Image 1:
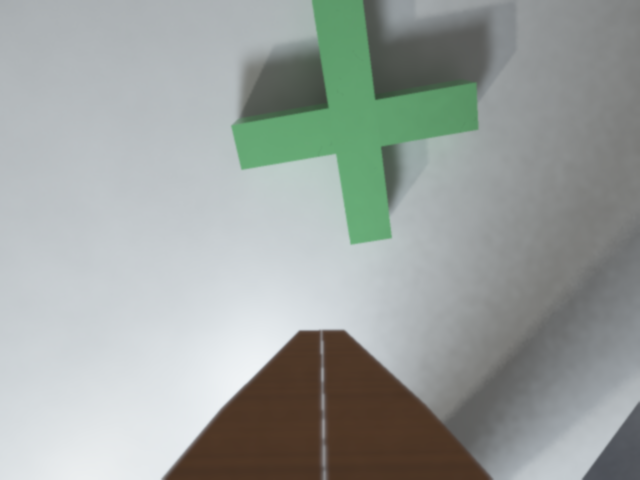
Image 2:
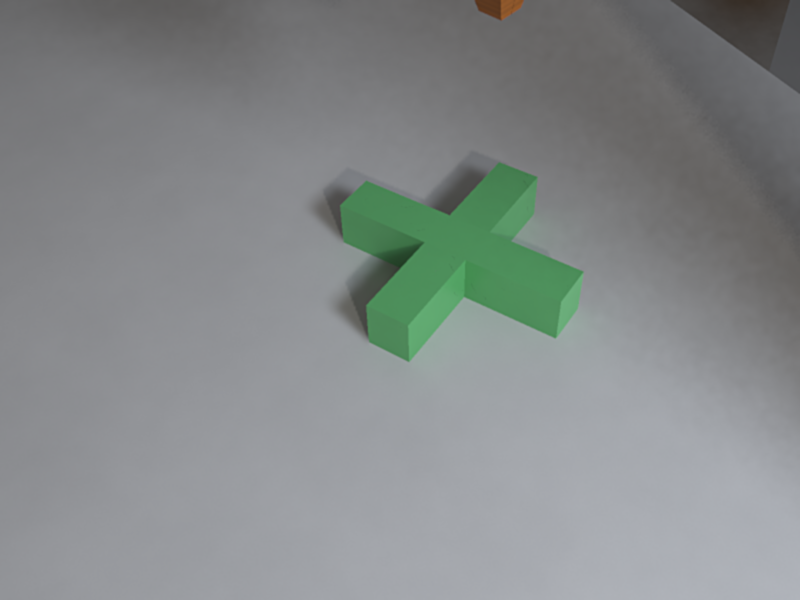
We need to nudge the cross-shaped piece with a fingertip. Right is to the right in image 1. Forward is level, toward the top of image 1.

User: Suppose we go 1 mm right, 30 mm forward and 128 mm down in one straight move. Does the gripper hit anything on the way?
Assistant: No
